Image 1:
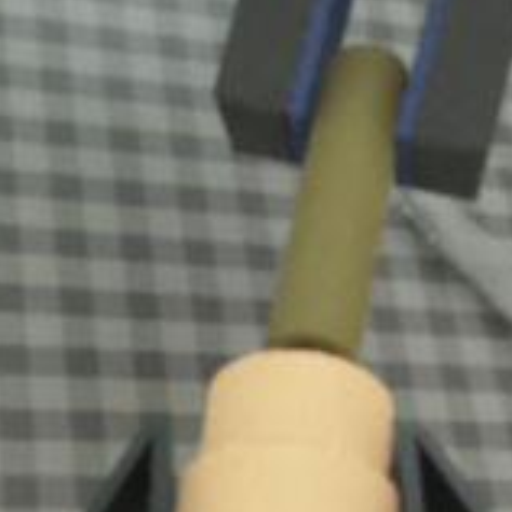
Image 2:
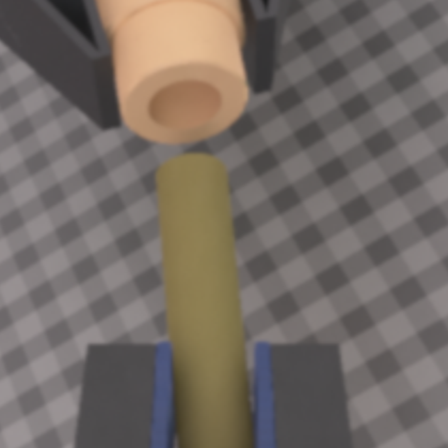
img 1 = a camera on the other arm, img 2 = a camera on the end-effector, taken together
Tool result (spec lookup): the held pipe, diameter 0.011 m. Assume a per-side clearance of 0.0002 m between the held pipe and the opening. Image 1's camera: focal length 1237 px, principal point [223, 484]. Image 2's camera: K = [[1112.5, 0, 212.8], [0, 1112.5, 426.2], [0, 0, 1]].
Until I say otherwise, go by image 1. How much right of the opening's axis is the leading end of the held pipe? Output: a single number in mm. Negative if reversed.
0.5

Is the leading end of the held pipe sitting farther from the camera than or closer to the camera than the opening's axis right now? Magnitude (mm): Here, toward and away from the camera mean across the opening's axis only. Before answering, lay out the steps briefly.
Image 1: tip at [308, 363], opening at [300, 400]
Image 2: tip at [191, 174], opening at [185, 105]
Let g be the gap along the axis, d the offset away from image 1's camera, and s the offset to the right in image 1
s ≈ 0.5 mm
In image 1 it looks 4.3 mm out along the axis: 0.84 g - 0.54 d = 4.3
In image 2 it looks 10.2 mm out along the axis: 0.79 g + 0.61 d - 0.05 s = 10.2
Solving: g = 8.7 mm, d = 5.5 mm
Answer: 5.5 mm farther

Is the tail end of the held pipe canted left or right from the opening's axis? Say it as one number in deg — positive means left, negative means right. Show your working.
Tip at [308, 363]
30 mm back along its center line: [347, 171]
If it were straight, that would be at [331, 166]
The difference has a component of 17.0 px right
At about 8.01 px/mm, that's 17.0 / 8.01 = 2.1 mm
Its tail end leans asin(2.1 / 30) = 4° that way, so its tip points left
Answer: -4
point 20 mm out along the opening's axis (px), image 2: [204, 216]
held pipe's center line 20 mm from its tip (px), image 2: [202, 289]
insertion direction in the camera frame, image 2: [-0.15, -0.91, 0.37]
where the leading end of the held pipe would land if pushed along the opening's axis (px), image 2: [183, 128]
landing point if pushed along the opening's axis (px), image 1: [301, 428]

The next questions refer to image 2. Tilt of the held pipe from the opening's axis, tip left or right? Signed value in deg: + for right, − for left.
4
